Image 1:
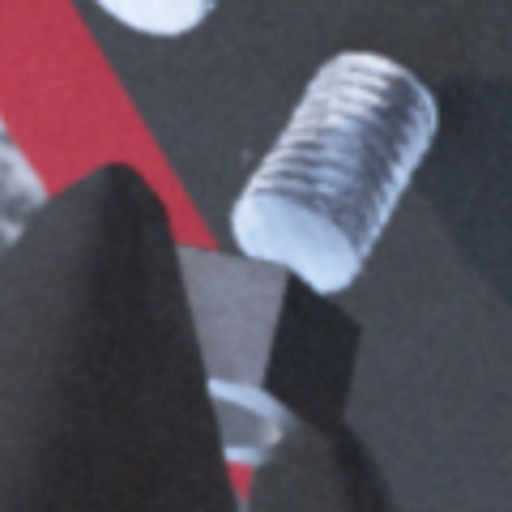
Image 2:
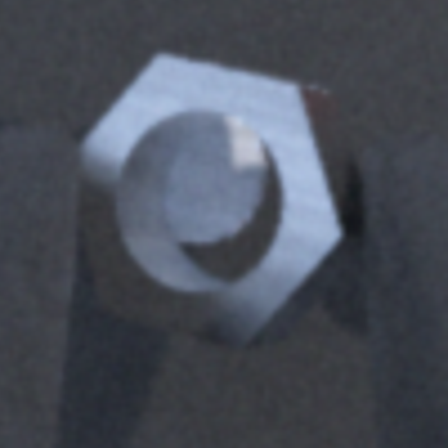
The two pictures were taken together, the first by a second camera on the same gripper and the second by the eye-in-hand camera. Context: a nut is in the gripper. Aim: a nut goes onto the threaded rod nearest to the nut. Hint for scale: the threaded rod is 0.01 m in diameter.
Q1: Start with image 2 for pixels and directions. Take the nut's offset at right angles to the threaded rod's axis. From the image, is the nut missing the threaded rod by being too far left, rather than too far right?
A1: No
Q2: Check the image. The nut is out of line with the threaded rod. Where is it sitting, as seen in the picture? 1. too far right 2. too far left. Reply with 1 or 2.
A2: 1
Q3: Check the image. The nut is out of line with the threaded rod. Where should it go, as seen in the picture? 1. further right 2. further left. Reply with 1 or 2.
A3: 2
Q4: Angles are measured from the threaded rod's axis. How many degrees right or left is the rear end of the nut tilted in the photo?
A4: 19.6° left.
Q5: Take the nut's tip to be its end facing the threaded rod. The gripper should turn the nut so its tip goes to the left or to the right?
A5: So the tip goes to the left.
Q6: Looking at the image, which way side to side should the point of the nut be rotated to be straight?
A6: Left
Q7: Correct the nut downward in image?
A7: No
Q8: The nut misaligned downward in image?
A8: Yes
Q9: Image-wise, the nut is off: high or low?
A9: Low
